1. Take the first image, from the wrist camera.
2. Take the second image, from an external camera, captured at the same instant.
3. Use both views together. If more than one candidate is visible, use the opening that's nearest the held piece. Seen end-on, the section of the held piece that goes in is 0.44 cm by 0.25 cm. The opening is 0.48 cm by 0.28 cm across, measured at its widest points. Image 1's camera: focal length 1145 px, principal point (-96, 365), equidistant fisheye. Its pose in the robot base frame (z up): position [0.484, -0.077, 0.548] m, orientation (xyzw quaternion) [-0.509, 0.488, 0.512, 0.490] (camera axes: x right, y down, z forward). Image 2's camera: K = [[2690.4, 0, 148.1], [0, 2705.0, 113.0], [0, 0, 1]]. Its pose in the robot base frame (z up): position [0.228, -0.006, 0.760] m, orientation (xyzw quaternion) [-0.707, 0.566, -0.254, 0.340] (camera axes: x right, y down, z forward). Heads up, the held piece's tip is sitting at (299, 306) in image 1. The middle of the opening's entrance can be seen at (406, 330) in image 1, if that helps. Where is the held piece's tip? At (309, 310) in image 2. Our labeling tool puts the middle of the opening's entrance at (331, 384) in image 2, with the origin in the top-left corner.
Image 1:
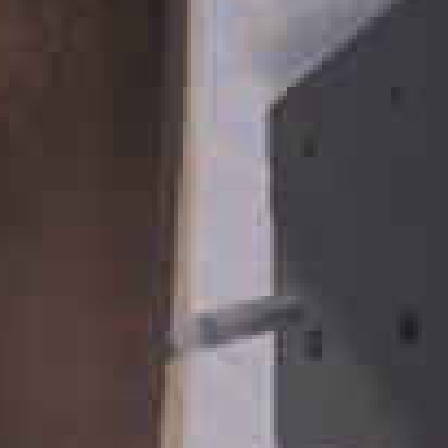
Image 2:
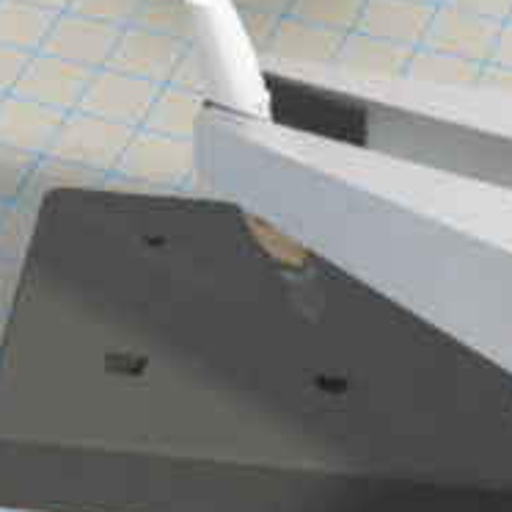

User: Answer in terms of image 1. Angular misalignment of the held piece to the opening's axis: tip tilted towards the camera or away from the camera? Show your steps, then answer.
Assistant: If it were straight, the held piece would be seen about 70° from end-on
It's seen about 79° from end-on
Its back end leans 79 - 70 = 9° away from the camera, so its tip points towards the camera
So: towards
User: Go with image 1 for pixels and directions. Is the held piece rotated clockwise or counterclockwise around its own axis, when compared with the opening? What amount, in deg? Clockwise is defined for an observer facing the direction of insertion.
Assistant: clockwise, 22°
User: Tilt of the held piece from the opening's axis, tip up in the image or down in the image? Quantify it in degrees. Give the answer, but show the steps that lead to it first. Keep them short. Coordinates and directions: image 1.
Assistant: Tip at (299, 306)
10 mm back along its center line: (209, 331)
If it were straight, that would be at (208, 305)
The difference has a component of 25.2 px down in the image
At about 9.61 px/mm, that's 25.2 / 9.61 = 2.6 mm
Its back end leans asin(2.6 / 10) = 15° that way, so its tip points up in the image
So: up, 15°
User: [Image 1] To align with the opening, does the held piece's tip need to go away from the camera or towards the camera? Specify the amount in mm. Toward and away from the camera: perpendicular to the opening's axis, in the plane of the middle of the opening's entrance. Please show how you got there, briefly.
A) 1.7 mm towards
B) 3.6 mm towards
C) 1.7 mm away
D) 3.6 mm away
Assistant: Image 1: tip at (299, 306), opening at (406, 330)
Image 2: tip at (309, 310), opening at (331, 384)
Let g be the gap along the axis, d the offset away from image 1's camera, and s the offset downward in image 1
s ≈ -2.3 mm
In image 1 it looks 11.5 mm out along the axis: 0.91 g + 0.42 d = 11.5
In image 2 it looks -3.2 mm across the axis (right is positive): -0.99 d - 0.16 s = -3.2
Solving: g = 11.0 mm, d = 3.6 mm
So: B
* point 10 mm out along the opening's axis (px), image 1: (320, 329)
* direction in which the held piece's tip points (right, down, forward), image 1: [0.95, -0.26, -0.16]
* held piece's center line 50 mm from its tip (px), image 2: (236, 88)
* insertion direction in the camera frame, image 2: [0.03, 0.77, 0.64]
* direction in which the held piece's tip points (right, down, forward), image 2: [0.22, 0.59, 0.78]
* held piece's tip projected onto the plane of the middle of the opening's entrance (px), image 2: (308, 368)
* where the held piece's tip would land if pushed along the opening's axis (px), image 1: (393, 308)
